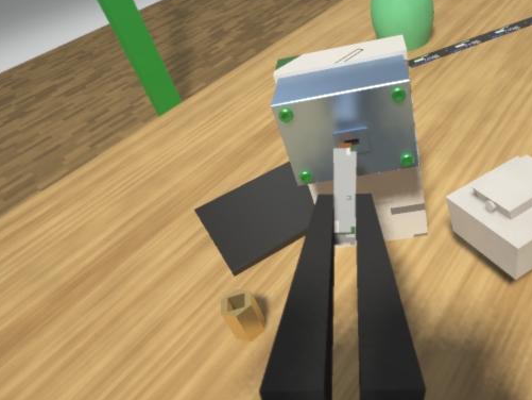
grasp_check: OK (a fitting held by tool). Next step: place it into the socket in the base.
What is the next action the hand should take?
Turn the fitting 10.4° counterclockwise, as seen from its tail end. Shift the fitting 3.1 mm right. Then guide it straight in.

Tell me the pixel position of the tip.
(345, 144)

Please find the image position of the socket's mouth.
(351, 142)

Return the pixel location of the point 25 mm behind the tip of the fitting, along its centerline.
(345, 176)

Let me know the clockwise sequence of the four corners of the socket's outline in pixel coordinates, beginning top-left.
(344, 140), (358, 138), (359, 143), (345, 146)

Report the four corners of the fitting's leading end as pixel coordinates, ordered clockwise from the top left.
(338, 143), (351, 142), (351, 146), (338, 147)

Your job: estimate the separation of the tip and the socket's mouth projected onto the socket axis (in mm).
1.6

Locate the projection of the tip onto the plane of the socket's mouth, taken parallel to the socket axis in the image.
(345, 143)
